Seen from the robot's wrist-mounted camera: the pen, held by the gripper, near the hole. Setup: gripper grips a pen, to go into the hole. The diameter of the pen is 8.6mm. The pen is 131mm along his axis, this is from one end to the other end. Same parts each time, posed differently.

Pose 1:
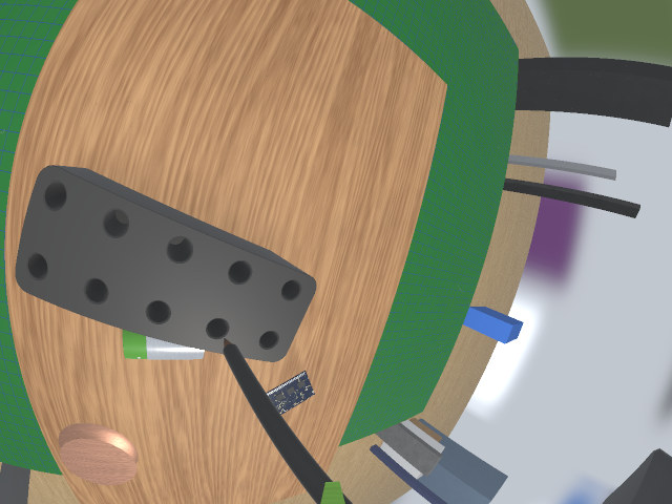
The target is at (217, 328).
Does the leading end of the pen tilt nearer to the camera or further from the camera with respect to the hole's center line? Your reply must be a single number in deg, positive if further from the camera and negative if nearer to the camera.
-0.3

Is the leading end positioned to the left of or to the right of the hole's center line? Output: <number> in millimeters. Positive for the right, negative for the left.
1.0

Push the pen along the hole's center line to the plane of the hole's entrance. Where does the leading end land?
(219, 329)

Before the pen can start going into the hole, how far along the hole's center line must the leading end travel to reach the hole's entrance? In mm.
10.5 mm

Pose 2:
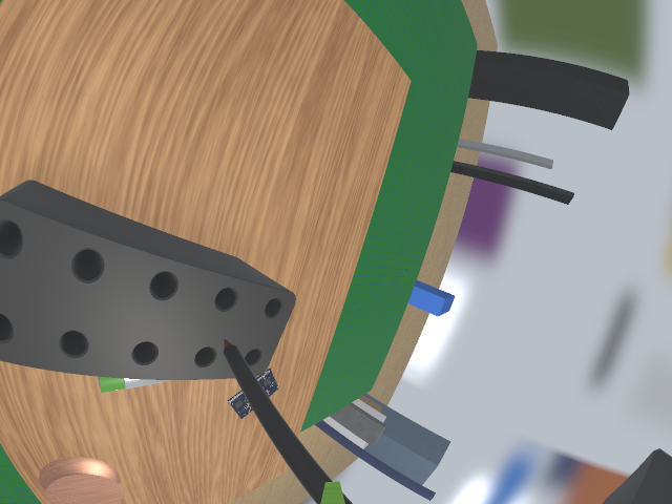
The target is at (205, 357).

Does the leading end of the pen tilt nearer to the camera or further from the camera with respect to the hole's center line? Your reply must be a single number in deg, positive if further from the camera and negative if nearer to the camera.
11.9

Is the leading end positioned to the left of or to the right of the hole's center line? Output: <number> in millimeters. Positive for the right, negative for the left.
15.1

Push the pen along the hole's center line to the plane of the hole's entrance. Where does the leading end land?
(223, 338)

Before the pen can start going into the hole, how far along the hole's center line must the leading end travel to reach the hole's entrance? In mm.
1.2 mm

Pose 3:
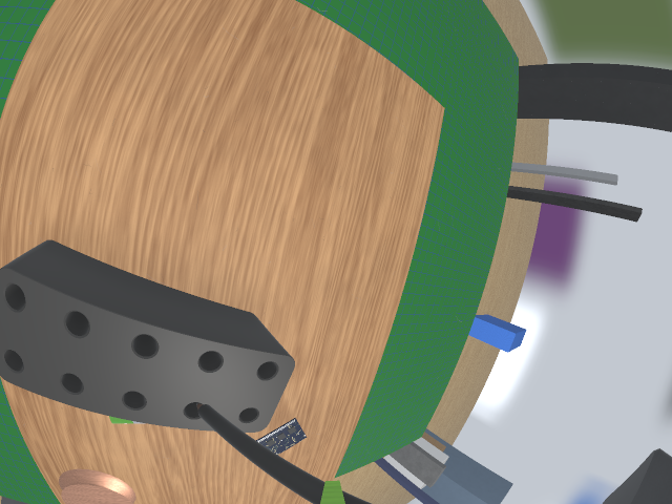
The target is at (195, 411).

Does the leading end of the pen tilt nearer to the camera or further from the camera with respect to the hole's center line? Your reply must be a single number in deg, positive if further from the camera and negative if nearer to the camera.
18.0

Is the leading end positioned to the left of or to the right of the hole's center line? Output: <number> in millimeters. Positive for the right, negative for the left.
2.5

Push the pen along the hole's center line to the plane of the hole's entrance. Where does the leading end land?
(196, 403)

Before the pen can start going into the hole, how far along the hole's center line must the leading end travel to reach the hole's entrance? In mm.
0.6 mm

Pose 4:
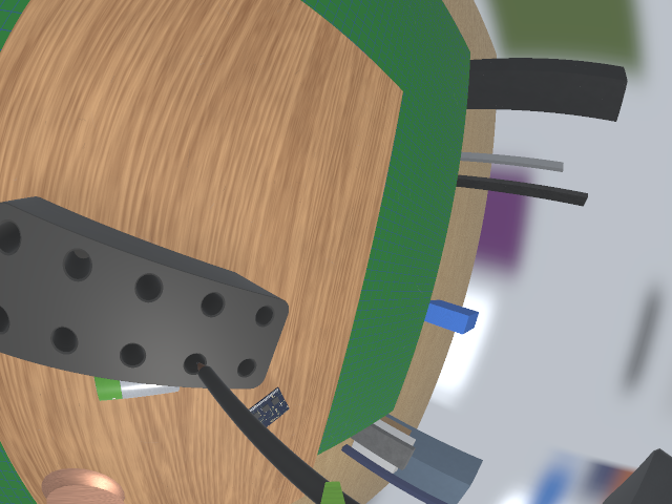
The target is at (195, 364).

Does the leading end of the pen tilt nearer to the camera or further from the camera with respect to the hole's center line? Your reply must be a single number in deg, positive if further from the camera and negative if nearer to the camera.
4.1

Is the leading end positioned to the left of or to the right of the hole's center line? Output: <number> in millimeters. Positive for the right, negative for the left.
1.8

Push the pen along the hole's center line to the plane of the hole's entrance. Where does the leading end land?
(196, 360)

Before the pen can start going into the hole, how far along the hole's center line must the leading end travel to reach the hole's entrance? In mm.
1.7 mm

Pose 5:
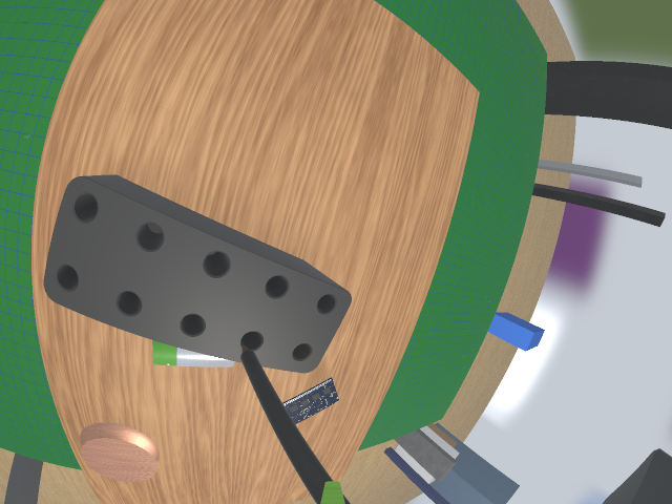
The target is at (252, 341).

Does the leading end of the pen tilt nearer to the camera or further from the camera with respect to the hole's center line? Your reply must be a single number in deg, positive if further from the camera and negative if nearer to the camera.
4.1

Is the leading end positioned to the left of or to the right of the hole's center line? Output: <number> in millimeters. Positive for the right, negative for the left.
-5.9

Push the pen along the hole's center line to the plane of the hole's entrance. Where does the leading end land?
(242, 344)

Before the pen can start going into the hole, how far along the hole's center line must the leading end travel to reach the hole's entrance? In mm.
1.4 mm

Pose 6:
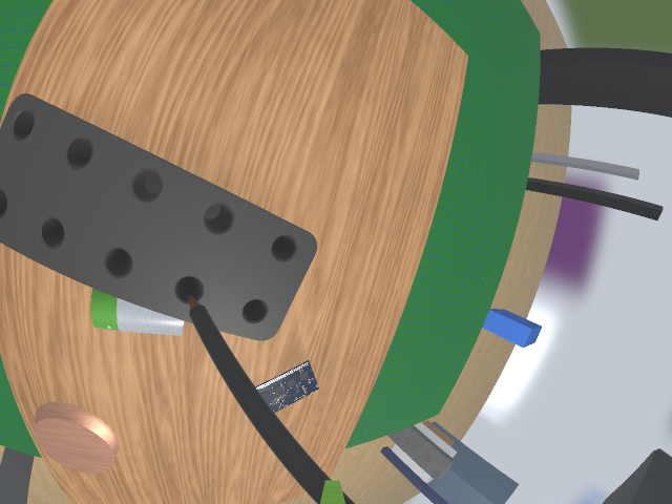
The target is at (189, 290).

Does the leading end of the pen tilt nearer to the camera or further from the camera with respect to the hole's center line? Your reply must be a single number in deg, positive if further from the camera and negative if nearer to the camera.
-18.3

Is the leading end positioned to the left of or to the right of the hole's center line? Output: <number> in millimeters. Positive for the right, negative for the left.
-0.4

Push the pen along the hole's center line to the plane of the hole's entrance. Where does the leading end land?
(189, 294)

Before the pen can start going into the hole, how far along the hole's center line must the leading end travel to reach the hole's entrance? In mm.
0.3 mm

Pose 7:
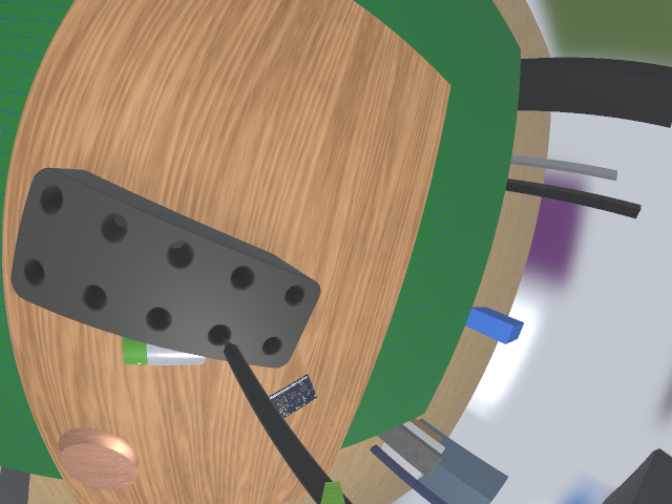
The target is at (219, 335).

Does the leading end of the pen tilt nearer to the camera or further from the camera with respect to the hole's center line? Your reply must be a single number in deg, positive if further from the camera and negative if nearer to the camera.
-0.1

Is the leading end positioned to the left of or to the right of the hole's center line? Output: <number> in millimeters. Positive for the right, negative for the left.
1.9

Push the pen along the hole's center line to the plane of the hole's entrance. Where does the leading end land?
(222, 334)

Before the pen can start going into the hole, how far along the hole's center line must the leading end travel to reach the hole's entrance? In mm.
5.1 mm

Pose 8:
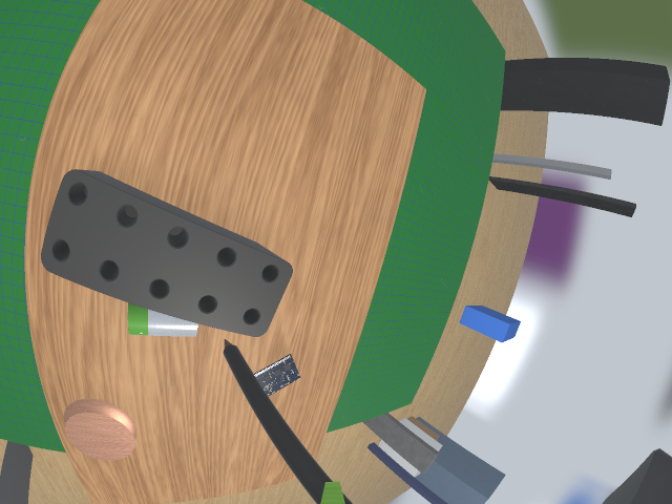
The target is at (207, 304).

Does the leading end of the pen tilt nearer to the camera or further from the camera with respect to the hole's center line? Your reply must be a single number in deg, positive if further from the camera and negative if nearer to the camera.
0.0

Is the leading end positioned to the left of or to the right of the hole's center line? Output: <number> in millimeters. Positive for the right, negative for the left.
0.0

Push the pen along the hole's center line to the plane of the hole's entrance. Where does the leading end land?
(207, 304)

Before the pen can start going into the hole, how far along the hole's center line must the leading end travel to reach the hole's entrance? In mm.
47.7 mm
